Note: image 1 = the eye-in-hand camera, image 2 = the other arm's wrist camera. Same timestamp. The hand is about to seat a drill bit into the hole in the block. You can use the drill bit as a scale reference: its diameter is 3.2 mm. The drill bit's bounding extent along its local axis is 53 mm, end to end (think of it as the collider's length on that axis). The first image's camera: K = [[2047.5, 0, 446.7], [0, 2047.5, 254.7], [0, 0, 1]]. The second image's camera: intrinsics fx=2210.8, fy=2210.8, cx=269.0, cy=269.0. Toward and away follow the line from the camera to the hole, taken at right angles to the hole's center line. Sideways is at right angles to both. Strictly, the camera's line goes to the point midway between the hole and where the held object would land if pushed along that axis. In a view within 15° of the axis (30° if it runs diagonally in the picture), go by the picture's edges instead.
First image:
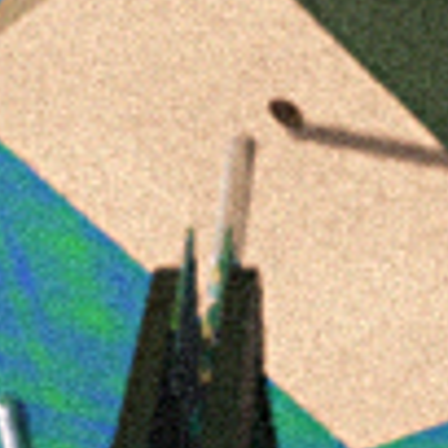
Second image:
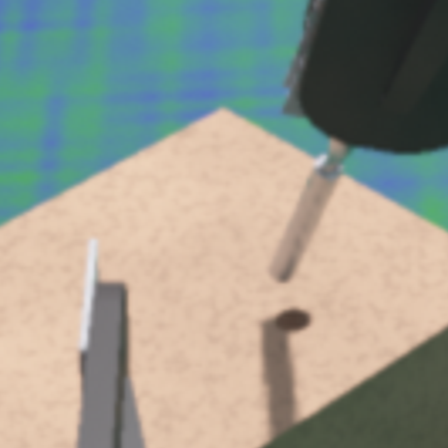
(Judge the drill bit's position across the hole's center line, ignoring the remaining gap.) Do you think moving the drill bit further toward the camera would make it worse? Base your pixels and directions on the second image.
No

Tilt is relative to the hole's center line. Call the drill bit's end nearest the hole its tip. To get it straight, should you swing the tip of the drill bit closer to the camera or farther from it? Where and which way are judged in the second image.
closer

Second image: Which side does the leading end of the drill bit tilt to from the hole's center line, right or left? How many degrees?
left, 14°
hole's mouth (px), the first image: (286, 113)
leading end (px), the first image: (243, 145)
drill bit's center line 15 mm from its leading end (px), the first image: (232, 221)
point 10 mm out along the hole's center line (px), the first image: (245, 177)
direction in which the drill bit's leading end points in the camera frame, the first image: [-0.01, -0.55, 0.83]
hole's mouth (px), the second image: (293, 320)
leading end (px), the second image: (280, 272)
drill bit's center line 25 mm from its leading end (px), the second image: (332, 160)
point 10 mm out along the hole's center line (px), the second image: (289, 251)
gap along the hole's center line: 4.7 mm
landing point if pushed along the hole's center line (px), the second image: (282, 304)
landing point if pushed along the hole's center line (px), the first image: (262, 115)
